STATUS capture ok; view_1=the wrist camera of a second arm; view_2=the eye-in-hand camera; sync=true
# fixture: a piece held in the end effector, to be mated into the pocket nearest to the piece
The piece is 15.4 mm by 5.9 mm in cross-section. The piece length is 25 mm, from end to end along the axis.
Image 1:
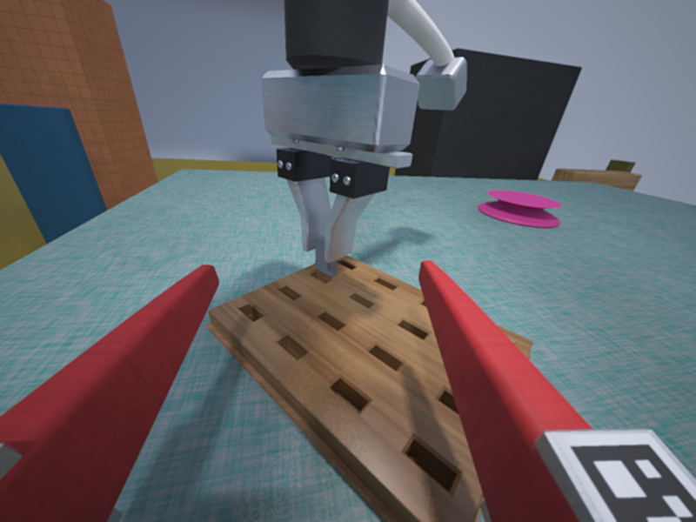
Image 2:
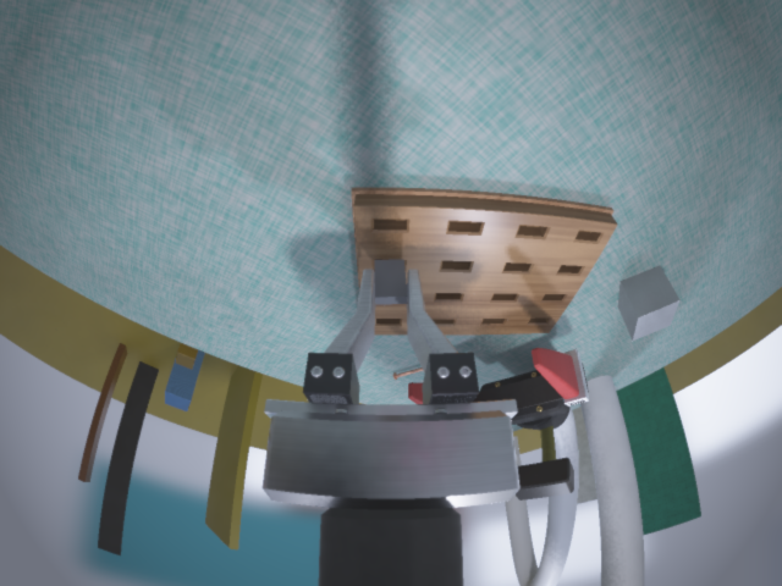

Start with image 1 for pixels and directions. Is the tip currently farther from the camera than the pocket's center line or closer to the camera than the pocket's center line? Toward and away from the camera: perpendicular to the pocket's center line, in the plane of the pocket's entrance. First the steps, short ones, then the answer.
Image 1: tip at (325, 270), pocket at (320, 276)
Image 2: tip at (389, 263), pocket at (389, 265)
Let g be the gap along the axis, d the offset away from image 1's camera, and s the offset to the right in image 1
s ≈ 3.0 mm
In image 1 it looks 3.8 mm out along the axis: 0.85 g + 0.53 d = 3.8
In image 2 it looks -1.2 mm out along the axis: 0.72 g - 0.5 d - 0.49 s = -1.2
Solving: g = 2.5 mm, d = 3.1 mm
Final answer: Farther
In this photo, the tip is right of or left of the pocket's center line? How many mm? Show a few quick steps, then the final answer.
Tip at (325, 270), pocket at (320, 276)
Gap along the axis ≈ 2.6 mm
Pushed straight in, it lands at (325, 273)
Its miss has a component of 4.1 px right
Scale that way ≈ 1.39 px/mm
Offset = 4.1 / 1.39 = 2.9 mm
Final answer: 2.9 mm right
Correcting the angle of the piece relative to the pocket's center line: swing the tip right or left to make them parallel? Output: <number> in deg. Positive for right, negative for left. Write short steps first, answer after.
Tip at (325, 270)
10 mm back along its center line: (325, 259)
If it were straight, that would be at (325, 258)
The difference has a component of 0.3 px right
At about 1.43 px/mm, that's 0.3 / 1.43 = 0.2 mm
Its tail end leans asin(0.2 / 10) = 1° that way, so its tip points left
Final answer: 1
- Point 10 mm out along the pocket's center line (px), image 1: (321, 263)
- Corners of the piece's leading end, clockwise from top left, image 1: (314, 268), (320, 265), (335, 273), (330, 277)
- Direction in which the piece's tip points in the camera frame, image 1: [-0.10, 0.86, 0.51]
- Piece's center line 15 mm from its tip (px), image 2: (390, 285)
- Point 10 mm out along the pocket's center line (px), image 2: (389, 279)
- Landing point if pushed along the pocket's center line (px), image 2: (389, 260)
